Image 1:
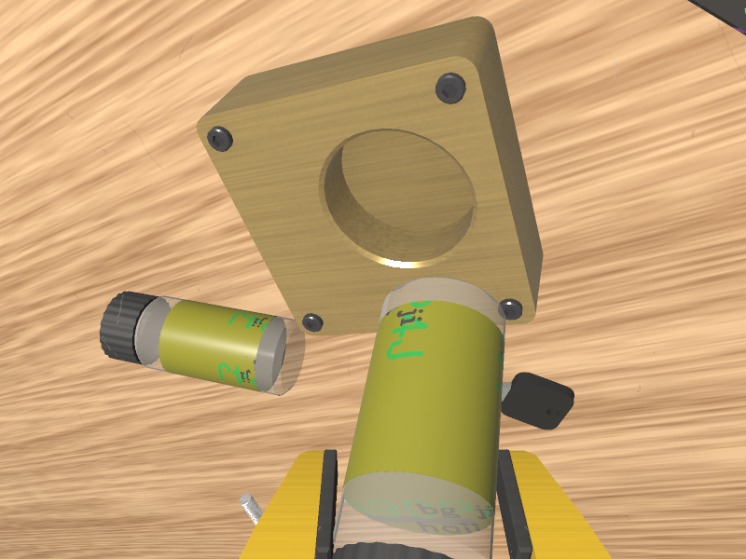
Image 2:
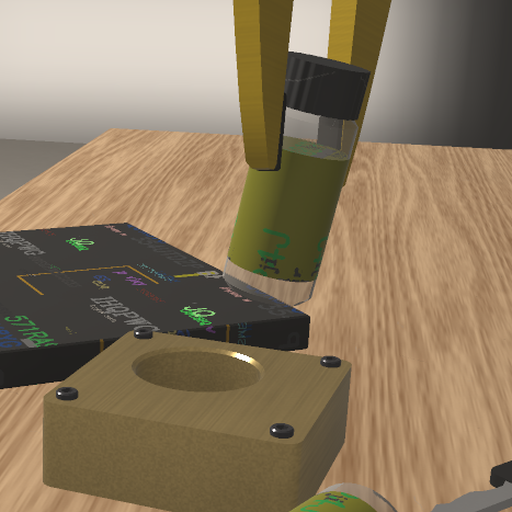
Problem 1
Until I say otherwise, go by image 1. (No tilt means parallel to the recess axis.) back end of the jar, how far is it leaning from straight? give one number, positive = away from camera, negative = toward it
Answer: +8°
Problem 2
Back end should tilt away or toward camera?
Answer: toward
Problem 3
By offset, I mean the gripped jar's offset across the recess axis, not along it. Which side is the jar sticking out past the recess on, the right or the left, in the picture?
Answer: right
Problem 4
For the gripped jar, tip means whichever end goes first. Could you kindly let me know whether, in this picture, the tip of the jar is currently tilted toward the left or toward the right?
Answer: The tip is tilted toward the left.
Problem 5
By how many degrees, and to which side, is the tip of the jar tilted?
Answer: 7° to the left
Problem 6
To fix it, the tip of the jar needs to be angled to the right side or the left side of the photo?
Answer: It needs to be angled to the right side.
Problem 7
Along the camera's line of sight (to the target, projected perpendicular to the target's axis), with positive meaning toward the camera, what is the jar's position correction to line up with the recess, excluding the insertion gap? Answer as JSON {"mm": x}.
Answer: {"mm": 6.0}
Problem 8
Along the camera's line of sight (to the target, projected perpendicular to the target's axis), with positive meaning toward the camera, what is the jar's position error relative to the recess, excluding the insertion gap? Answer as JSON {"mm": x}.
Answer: {"mm": -6.0}
